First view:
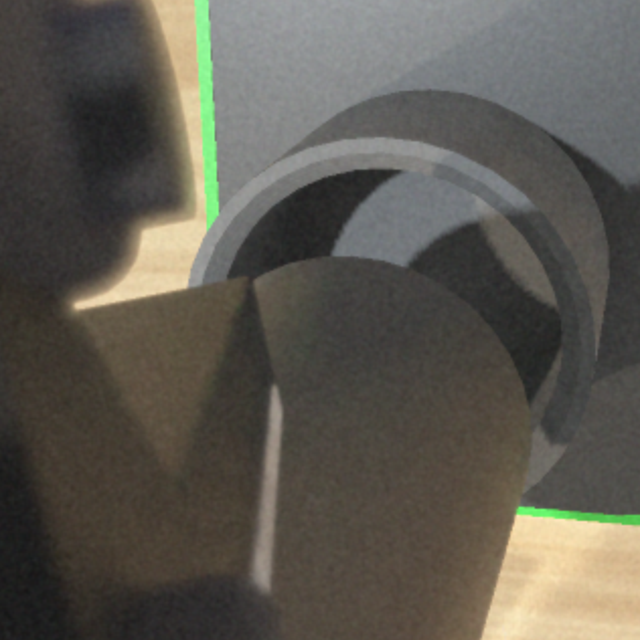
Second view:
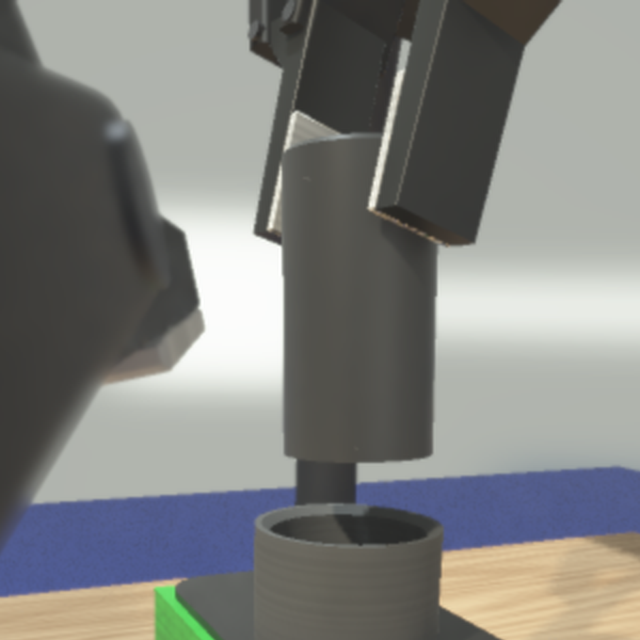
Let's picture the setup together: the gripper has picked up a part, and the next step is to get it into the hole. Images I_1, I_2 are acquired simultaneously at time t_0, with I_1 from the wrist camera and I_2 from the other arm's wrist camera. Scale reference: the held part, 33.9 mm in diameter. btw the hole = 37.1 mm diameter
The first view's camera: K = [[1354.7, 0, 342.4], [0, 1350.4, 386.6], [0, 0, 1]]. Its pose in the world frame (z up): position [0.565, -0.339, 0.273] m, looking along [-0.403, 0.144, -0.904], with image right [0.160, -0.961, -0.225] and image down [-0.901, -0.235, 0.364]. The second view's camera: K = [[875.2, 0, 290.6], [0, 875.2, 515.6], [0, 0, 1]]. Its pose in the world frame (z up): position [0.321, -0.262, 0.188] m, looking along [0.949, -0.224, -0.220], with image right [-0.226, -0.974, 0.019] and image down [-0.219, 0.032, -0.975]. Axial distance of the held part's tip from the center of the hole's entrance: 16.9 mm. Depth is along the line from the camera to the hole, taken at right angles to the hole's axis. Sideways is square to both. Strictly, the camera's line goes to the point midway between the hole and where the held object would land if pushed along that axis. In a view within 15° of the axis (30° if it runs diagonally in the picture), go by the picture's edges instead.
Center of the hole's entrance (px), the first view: (382,346)
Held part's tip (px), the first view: (351,430)
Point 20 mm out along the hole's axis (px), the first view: (339,419)
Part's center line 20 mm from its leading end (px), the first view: (295,517)
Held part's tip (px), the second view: (357,453)
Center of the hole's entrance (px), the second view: (348,523)
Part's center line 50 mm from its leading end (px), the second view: (359,224)
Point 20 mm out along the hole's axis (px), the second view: (351,438)
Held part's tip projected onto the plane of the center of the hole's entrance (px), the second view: (355,525)
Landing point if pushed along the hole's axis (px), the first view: (386,367)
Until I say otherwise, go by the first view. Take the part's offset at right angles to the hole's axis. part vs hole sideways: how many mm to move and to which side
1 mm, left
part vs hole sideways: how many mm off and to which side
1 mm, right
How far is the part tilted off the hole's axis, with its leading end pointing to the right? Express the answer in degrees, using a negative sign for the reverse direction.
1.5
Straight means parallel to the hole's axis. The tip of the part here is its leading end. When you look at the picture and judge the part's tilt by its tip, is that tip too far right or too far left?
The tip is too far right.
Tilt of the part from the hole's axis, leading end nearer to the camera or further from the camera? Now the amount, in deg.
Further, 1.8 degrees
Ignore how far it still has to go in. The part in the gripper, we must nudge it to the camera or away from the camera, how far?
To the camera, 2 mm.
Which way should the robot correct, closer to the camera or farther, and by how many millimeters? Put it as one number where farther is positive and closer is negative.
-2 mm
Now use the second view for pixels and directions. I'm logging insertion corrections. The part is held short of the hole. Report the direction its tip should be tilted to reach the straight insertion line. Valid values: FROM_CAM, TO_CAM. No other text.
FROM_CAM
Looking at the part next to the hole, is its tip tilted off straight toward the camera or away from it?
Its tip is tilted off toward the camera.
